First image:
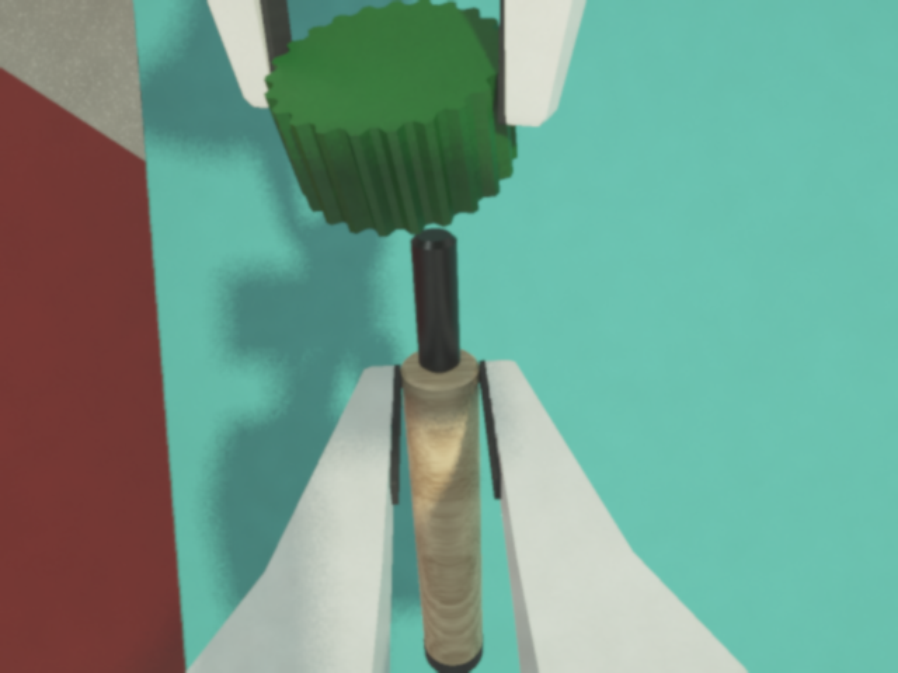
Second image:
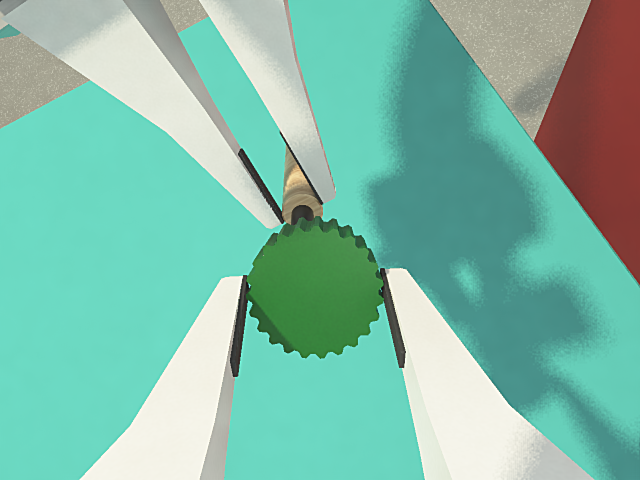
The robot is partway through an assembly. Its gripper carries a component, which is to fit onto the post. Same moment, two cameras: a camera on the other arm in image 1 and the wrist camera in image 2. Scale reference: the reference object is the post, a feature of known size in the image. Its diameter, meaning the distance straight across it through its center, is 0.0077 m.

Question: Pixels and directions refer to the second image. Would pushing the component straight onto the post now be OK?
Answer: Not yet. Tilt the component's tail end 3° right and 21° away from the camera, pivoting on its leading end. Move the component 3.5 mm left. Then slide it straight on.
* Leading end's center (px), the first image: [407, 160]
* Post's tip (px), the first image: [433, 234]
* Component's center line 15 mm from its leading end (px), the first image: [387, 70]
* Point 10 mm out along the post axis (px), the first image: [430, 173]
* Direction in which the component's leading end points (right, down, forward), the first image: [0.13, 0.62, 0.78]
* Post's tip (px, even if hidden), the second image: [303, 254]
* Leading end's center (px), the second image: [316, 276]
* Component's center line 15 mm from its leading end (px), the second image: [314, 292]
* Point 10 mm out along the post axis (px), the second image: [303, 273]
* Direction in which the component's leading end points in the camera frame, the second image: [0.02, -0.20, 0.98]
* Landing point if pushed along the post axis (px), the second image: [315, 252]
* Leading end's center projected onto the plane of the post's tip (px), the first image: [412, 232]
